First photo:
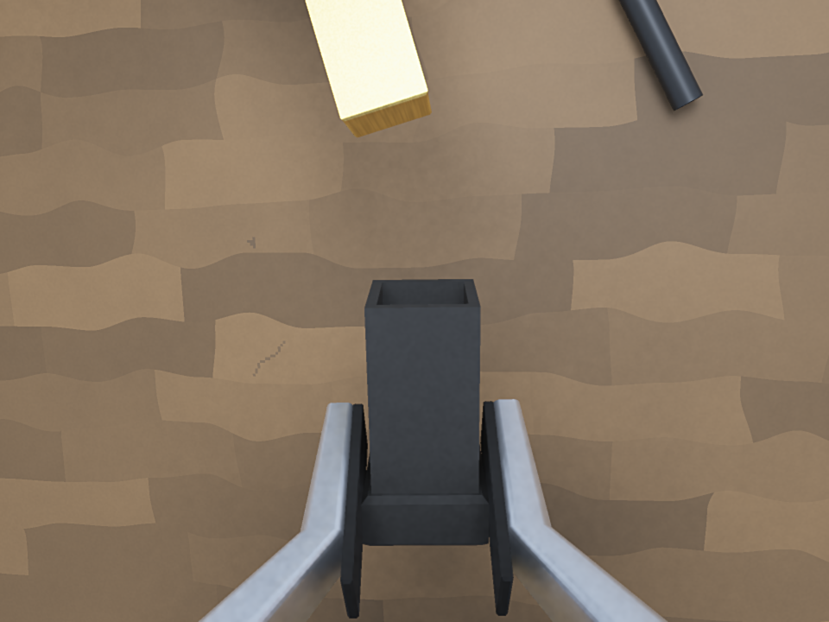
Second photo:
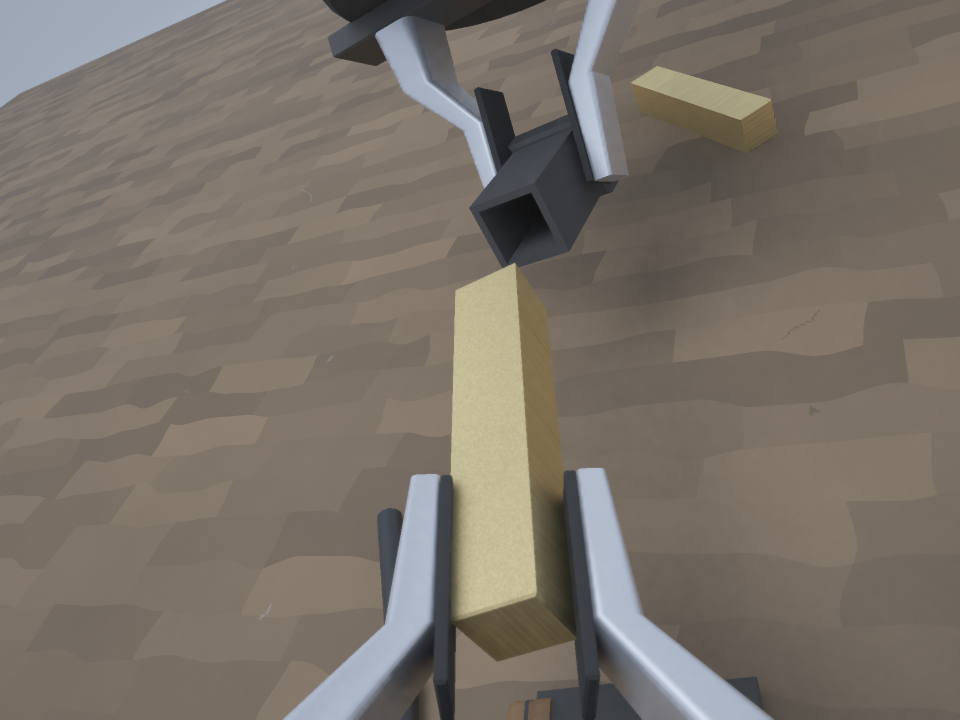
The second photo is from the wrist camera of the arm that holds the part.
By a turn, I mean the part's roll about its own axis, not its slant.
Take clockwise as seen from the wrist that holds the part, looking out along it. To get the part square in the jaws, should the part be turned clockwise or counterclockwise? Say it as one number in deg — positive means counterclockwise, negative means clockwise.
-27
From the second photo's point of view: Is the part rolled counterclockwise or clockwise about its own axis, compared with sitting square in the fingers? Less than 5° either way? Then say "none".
Counterclockwise
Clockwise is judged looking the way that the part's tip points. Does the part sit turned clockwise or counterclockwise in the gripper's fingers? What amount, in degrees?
27° counterclockwise
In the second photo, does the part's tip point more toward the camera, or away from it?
Away
